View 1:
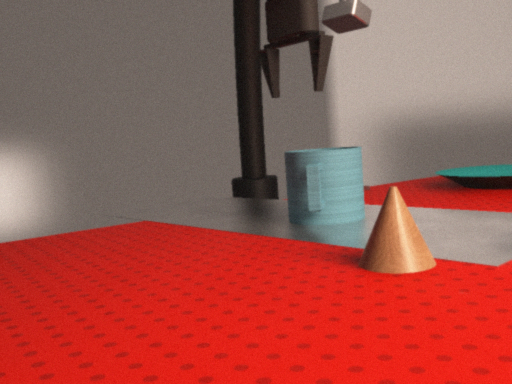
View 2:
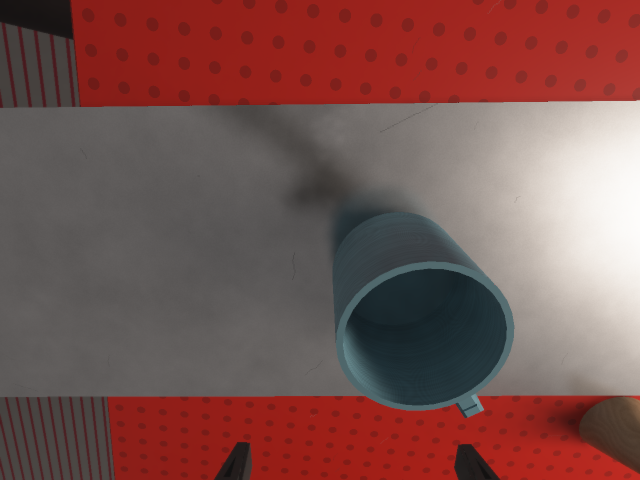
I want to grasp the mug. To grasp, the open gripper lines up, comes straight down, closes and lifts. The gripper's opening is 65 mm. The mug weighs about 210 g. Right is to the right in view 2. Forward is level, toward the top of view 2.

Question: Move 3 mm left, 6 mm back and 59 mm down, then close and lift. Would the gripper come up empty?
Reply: Yes

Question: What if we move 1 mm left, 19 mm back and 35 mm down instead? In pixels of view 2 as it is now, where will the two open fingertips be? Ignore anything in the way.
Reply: (266, 412) and (420, 413)

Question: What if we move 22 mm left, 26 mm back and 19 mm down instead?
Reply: (208, 460) and (374, 461)

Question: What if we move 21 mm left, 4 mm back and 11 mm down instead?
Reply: (197, 433) and (383, 434)
